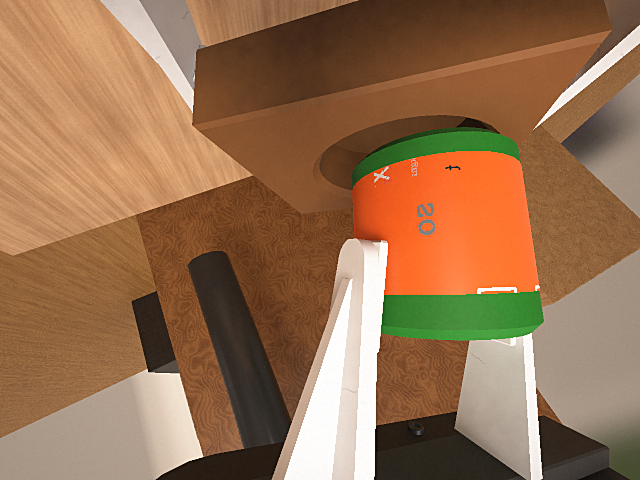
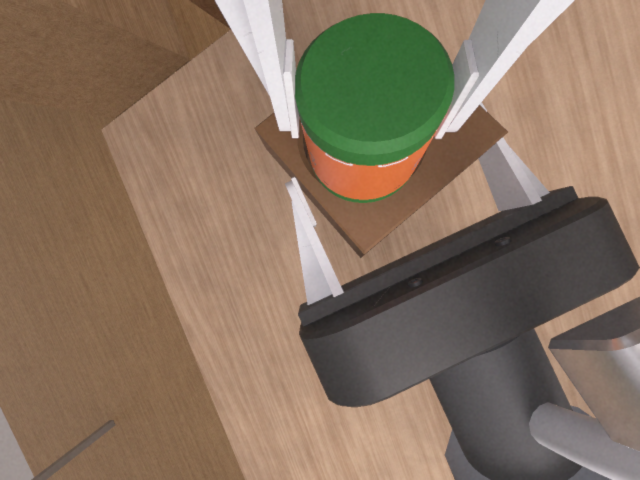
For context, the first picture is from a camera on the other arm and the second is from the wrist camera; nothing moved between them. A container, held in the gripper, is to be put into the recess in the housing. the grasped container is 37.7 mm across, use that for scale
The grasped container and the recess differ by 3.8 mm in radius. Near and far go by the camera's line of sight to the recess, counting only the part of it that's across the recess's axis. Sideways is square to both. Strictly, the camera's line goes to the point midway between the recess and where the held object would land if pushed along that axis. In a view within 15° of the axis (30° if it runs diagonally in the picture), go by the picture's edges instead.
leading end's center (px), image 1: (426, 163)
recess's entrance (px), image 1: (400, 169)
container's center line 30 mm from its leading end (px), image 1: (438, 284)
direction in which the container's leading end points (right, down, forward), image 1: [-0.03, -0.99, 0.15]
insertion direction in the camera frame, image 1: [-0.04, -0.98, 0.20]
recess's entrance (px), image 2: (361, 133)
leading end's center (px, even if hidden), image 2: (362, 155)
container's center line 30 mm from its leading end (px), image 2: (369, 101)
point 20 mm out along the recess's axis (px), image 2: (366, 101)
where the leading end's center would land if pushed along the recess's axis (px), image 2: (361, 158)
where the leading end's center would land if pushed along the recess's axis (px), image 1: (425, 154)

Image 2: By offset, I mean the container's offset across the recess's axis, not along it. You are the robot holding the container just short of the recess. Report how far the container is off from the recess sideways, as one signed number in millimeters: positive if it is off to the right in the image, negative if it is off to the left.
+1.5 mm

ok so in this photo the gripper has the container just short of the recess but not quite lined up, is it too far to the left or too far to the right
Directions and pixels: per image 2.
too far to the right

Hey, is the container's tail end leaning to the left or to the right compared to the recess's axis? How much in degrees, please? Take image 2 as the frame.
left, 1 degree

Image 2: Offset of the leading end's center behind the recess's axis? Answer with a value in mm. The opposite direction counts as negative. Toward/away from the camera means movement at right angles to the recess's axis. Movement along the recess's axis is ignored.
-9.5

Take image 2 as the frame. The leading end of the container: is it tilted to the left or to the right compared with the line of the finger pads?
right

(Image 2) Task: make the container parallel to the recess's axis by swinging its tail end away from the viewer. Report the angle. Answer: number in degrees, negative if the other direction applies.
-2

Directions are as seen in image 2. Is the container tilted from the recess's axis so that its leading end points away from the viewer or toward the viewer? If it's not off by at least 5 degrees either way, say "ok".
ok
